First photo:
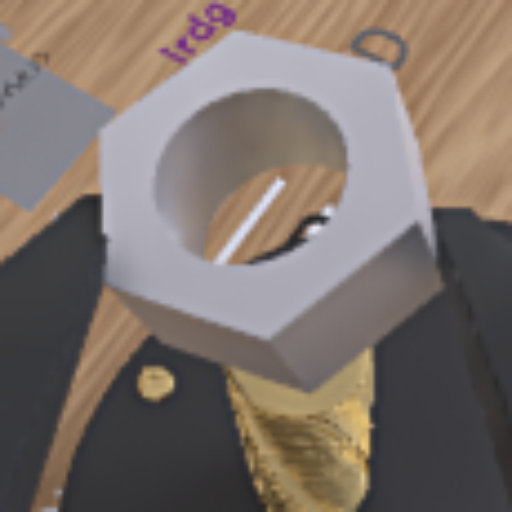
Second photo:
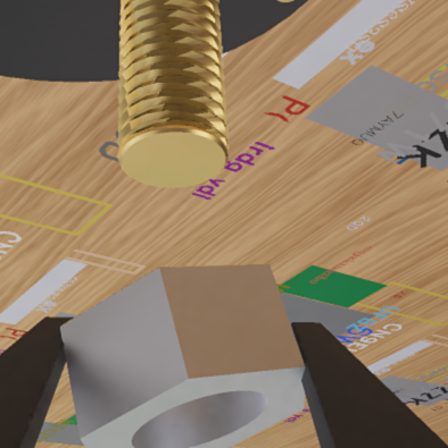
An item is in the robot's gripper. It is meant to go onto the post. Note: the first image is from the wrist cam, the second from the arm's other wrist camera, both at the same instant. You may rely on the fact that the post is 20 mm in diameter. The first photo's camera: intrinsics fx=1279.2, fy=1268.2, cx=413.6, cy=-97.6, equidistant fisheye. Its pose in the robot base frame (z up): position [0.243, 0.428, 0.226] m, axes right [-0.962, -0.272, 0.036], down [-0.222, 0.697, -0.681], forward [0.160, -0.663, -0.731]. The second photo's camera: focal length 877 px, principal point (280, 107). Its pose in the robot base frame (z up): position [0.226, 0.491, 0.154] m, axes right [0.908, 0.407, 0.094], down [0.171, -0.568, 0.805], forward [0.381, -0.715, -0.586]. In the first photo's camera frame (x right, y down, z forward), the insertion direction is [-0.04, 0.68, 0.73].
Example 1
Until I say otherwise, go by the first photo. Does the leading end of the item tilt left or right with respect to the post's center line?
right
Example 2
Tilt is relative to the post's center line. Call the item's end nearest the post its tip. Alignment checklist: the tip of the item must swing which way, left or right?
left
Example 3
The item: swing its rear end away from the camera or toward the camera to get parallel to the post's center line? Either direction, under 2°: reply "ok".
ok
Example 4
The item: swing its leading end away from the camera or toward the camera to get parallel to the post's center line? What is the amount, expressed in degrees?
toward, 1°
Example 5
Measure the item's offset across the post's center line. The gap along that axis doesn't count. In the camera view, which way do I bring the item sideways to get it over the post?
To the left
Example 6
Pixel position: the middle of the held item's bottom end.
(291, 243)
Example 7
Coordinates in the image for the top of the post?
(296, 348)
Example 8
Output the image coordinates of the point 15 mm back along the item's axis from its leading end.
(254, 182)
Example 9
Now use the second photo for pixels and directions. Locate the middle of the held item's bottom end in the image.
(173, 318)
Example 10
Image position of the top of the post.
(174, 161)
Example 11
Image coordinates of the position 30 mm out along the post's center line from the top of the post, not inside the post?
(178, 322)
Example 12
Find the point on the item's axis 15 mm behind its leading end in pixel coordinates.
(197, 409)
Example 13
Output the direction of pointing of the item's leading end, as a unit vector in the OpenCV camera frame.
[-0.31, -0.76, 0.57]
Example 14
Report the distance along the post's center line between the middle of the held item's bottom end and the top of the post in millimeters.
29 mm
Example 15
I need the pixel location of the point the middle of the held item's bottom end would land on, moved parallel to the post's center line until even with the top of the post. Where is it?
(170, 163)
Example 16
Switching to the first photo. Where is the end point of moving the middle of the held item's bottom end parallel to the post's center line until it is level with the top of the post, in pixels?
(301, 343)
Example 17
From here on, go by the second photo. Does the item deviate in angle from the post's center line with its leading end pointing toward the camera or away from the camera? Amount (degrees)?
away, 2°
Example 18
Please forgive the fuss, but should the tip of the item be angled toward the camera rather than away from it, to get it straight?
Yes
